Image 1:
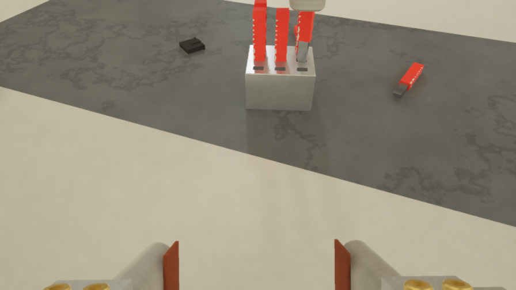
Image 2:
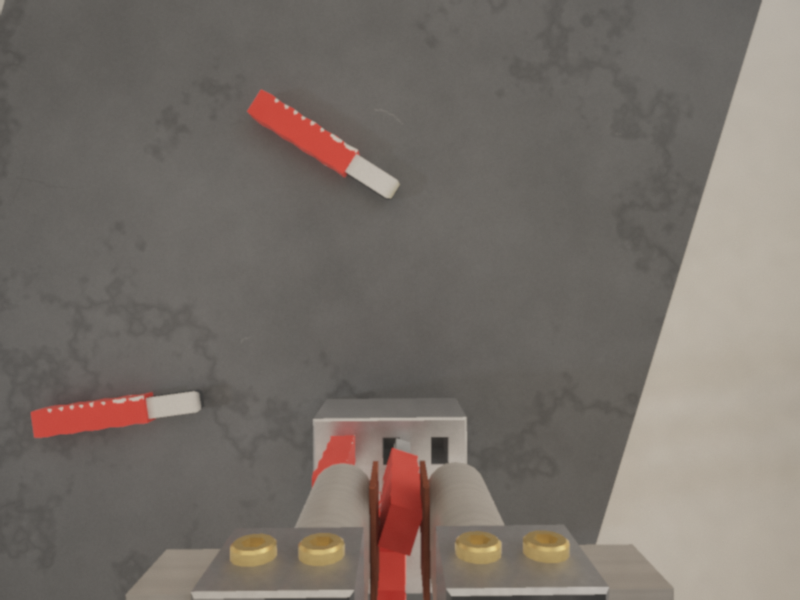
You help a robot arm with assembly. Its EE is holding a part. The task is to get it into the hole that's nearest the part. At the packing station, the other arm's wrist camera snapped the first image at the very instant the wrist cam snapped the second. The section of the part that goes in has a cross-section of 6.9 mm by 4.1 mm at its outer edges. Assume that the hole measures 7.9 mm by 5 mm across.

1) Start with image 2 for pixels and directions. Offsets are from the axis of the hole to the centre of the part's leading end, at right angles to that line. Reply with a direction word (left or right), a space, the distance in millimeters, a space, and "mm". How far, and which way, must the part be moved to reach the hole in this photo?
left 2.3 mm
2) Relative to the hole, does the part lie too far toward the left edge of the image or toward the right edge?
It lies too far toward the right edge.
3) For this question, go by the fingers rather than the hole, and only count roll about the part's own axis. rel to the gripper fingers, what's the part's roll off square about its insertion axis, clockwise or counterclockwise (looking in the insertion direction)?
clockwise
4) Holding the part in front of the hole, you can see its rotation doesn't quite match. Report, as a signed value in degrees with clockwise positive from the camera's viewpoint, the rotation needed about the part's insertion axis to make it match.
-18 degrees
